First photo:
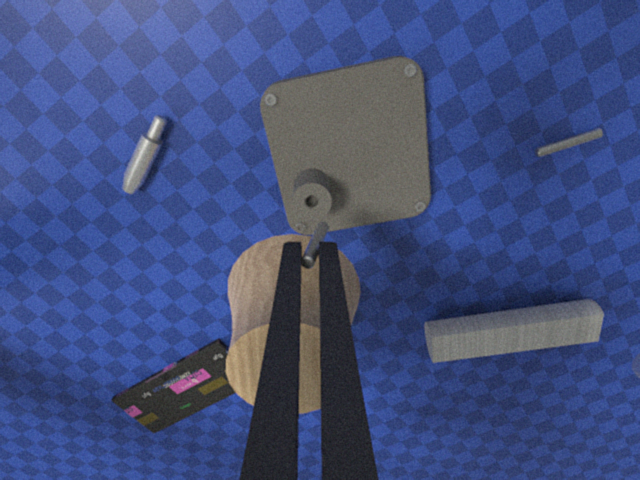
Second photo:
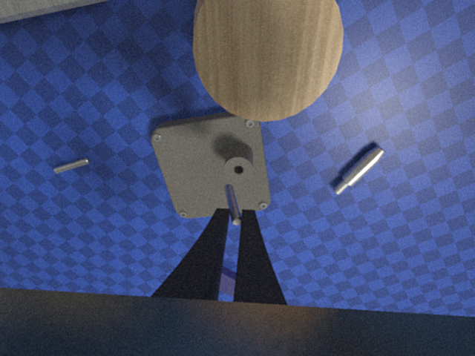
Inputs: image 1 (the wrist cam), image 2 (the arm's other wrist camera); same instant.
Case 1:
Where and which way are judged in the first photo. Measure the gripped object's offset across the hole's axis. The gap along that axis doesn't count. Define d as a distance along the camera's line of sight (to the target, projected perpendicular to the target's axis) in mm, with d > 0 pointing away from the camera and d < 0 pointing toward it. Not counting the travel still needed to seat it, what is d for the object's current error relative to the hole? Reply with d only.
1.5

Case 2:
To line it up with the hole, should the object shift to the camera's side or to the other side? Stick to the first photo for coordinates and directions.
the camera's side

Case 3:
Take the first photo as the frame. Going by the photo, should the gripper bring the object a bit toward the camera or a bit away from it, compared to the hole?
A bit toward the camera, 1.5 mm.

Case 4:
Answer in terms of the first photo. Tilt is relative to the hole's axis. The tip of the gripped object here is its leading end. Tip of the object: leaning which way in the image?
Right

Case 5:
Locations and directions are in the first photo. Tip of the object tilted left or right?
Right

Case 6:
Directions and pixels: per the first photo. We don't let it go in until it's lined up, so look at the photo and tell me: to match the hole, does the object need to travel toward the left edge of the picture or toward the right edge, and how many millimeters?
Toward the left edge, 4.3 mm

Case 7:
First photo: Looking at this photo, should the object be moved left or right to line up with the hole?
It should be moved left.
